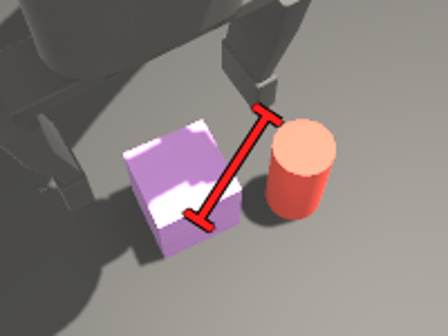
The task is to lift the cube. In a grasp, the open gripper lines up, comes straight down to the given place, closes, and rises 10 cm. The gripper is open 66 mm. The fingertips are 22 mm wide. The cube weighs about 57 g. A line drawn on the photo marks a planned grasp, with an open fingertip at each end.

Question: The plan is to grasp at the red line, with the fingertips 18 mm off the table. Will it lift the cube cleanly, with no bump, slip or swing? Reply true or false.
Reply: false
